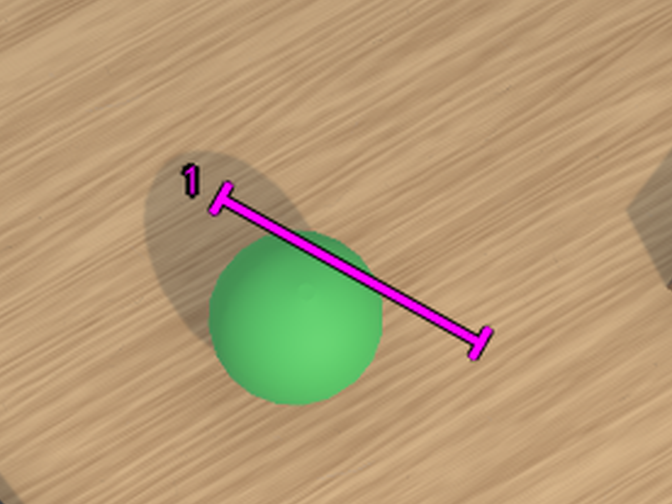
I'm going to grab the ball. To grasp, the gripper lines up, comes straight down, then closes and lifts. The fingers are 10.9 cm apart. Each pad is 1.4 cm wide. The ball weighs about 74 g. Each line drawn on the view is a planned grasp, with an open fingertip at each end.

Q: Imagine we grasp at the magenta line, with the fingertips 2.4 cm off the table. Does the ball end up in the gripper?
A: No
